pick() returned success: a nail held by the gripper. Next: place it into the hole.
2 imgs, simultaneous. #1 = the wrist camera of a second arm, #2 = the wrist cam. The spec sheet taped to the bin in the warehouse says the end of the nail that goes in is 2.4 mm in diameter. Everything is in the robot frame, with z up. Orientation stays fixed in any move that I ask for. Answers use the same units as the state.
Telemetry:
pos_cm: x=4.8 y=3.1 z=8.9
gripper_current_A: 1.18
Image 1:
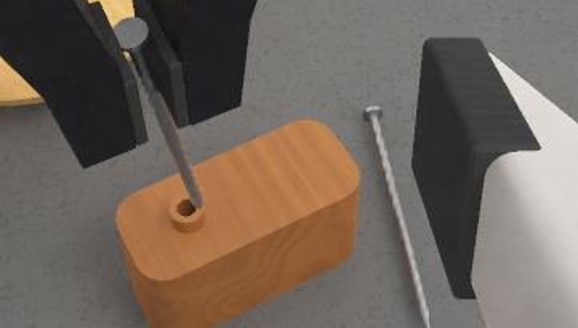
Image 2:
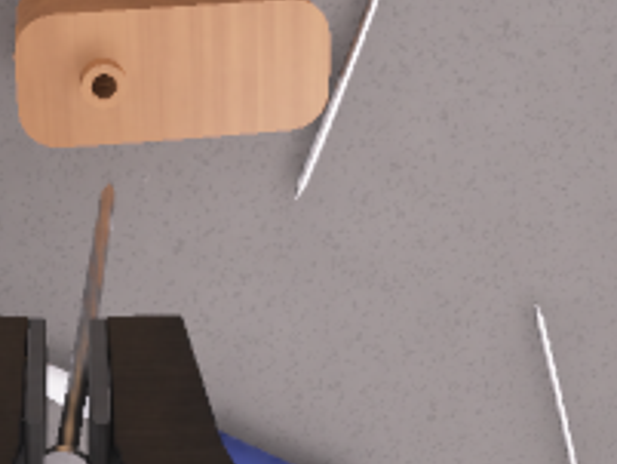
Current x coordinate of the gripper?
4.8 cm
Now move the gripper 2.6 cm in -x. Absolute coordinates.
x=2.2 y=3.1 z=8.9
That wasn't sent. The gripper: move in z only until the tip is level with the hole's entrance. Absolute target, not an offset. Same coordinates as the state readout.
x=4.8 y=3.1 z=7.5
